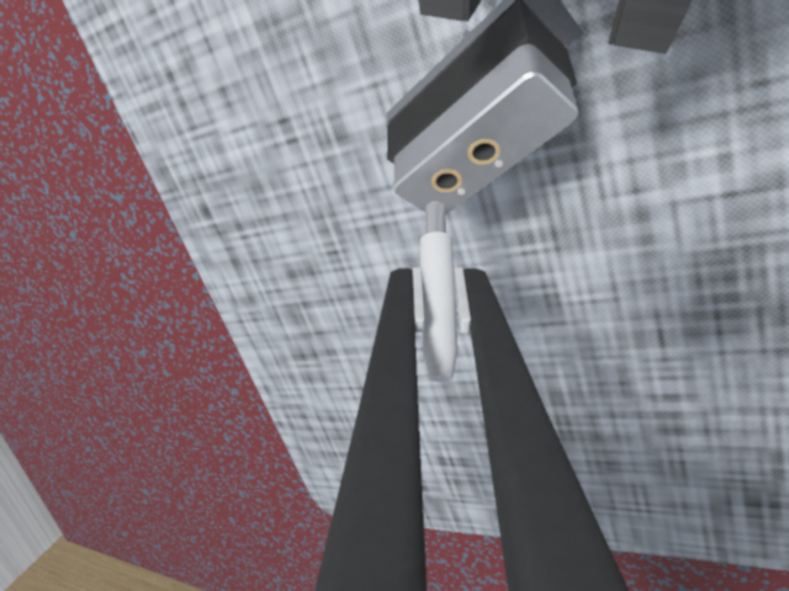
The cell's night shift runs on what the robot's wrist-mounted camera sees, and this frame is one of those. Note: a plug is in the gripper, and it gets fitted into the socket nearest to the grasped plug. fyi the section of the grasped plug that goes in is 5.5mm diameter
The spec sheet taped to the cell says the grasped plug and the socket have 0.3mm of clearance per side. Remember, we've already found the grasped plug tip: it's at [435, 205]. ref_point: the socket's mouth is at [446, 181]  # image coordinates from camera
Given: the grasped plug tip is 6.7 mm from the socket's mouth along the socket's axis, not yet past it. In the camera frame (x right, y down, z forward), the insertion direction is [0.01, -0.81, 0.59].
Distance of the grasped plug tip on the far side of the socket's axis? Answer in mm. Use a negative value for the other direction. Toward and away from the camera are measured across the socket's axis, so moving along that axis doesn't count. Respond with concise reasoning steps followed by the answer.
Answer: Leading end at [435, 205], socket at [446, 181]
Gap along the axis ≈ 6.7 mm
Pushed straight in, it lands at [434, 188]
Its miss has a component of 6.4 px further from the camera
Scale that way ≈ 2.64 px/mm
Offset = 6.4 / 2.64 = 2.4 mm
Final answer: 2.4
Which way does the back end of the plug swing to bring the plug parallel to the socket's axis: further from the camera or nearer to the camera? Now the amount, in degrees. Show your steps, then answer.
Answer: If it were straight, the plug would be seen about 45° from end-on
It's seen about 57° from end-on
Its back end leans 57 - 45 = 12° further from the camera, so its leading end points nearer to the camera
Final answer: Nearer, 12 degrees
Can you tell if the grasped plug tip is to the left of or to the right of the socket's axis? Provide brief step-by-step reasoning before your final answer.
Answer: Leading end at [435, 205], socket at [446, 181]
Gap along the axis ≈ 6.7 mm
Pushed straight in, it lands at [434, 188]
Its miss has a component of 12.6 px to the left
Scale that way ≈ 3.6 px/mm
Offset = 12.6 / 3.6 = 3.5 mm
Final answer: Left
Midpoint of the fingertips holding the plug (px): [437, 273]
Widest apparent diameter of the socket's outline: 22 px
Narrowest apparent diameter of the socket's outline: 16 px
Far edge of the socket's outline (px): [446, 189]
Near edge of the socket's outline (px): [446, 172]
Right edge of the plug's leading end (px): [442, 205]
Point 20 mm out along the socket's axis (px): [450, 235]
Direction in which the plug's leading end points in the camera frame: [0.00, -0.91, 0.41]
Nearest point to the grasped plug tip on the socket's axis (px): [447, 198]
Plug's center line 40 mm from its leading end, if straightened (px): [441, 328]
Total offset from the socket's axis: 4.3 mm
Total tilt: 12 degrees
